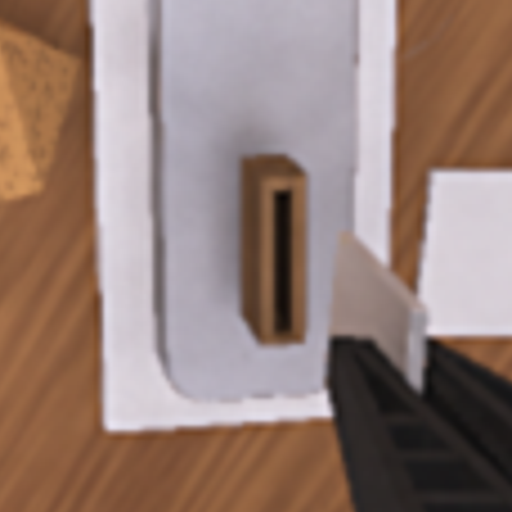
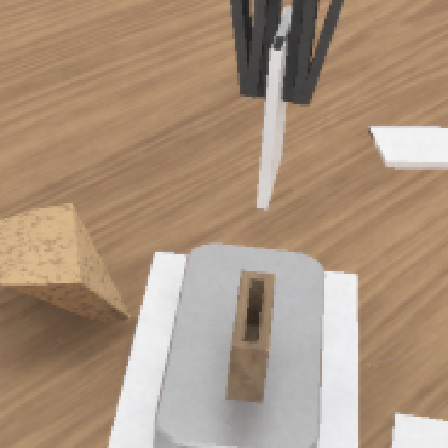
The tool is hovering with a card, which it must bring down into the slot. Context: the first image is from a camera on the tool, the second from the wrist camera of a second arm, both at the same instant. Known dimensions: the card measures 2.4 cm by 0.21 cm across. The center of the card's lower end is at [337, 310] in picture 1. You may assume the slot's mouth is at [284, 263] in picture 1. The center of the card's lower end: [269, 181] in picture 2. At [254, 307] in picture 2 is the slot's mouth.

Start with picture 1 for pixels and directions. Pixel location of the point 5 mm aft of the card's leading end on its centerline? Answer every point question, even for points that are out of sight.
[347, 322]

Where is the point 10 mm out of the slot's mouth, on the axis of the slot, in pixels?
[301, 284]

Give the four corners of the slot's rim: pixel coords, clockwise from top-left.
[275, 191], [294, 190], [292, 333], [275, 334]

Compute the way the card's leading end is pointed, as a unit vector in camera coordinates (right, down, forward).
[0.02, -0.28, 0.96]

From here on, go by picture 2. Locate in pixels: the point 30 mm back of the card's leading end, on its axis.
[282, 37]

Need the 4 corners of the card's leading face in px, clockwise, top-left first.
[271, 155], [281, 156], [267, 210], [256, 208]

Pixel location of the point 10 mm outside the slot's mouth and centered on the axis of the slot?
[259, 266]

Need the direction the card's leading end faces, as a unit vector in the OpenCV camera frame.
[-0.08, 0.81, 0.58]

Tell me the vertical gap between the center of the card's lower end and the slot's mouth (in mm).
28 mm

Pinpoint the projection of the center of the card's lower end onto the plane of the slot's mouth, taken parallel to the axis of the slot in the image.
[256, 300]

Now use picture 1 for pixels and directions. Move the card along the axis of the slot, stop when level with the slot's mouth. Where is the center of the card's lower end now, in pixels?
[285, 247]

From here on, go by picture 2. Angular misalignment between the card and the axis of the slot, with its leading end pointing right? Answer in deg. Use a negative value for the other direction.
1

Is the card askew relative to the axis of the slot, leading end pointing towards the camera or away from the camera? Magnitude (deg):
towards, 1°

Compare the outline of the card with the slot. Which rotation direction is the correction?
Counterclockwise

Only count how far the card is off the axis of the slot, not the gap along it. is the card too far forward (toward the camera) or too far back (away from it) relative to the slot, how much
too far back, 3 mm

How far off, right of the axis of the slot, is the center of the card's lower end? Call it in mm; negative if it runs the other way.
0

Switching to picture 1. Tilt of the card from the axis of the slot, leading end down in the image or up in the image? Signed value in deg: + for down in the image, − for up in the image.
1
